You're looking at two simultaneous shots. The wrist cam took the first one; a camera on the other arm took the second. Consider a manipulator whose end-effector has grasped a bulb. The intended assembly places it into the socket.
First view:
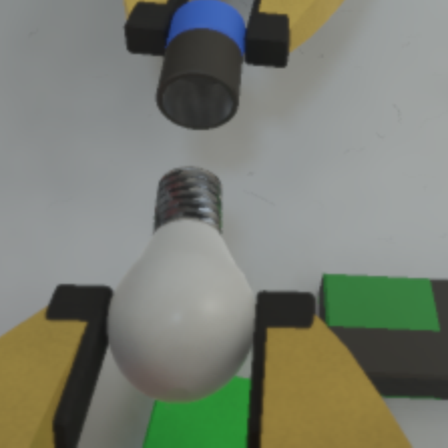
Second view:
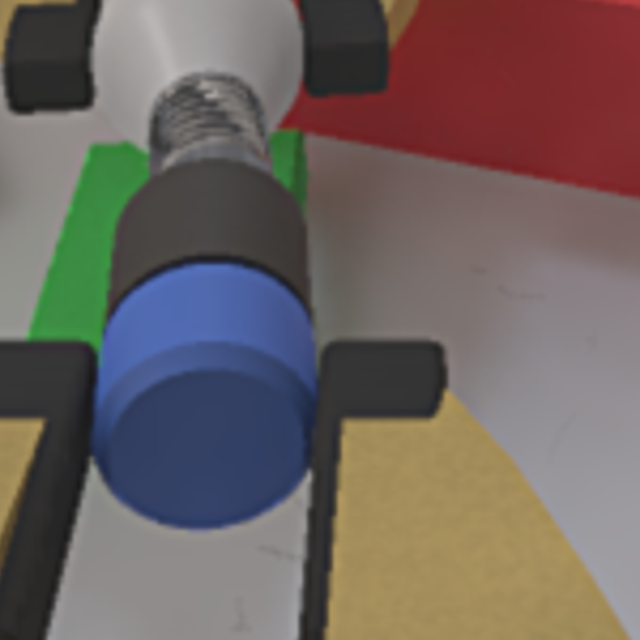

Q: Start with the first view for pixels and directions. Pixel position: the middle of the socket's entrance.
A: [197, 102]

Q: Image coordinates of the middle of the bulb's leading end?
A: [189, 186]

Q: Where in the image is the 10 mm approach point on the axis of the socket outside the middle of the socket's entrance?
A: [191, 141]

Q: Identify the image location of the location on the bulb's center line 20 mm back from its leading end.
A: [184, 284]

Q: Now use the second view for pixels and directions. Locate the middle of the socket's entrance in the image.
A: [210, 239]

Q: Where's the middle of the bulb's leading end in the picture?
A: [214, 194]

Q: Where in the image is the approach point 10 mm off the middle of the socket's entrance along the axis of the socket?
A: [212, 170]

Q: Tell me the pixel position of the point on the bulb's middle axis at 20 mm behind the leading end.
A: [202, 82]

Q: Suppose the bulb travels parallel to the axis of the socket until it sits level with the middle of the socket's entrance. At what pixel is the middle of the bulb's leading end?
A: [212, 301]

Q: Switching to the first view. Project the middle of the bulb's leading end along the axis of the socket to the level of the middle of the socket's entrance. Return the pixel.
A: [199, 124]

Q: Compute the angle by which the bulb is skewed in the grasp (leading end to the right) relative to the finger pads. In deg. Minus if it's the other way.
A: -4.2

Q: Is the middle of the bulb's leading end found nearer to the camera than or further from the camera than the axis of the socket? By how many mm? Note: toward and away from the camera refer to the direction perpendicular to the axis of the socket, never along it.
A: 6.0 mm further

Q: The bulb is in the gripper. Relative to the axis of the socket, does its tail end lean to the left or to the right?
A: right

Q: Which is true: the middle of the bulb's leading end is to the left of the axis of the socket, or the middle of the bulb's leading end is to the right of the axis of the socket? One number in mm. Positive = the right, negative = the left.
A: 1.0

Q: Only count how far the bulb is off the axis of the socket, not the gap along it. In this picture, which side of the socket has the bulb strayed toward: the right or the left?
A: It has strayed toward the right.

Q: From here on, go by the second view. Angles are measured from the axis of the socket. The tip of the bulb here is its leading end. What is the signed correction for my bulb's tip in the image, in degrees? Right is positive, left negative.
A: -4.2°

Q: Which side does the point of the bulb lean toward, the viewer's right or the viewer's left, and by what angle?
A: The viewer's right, 4.2°
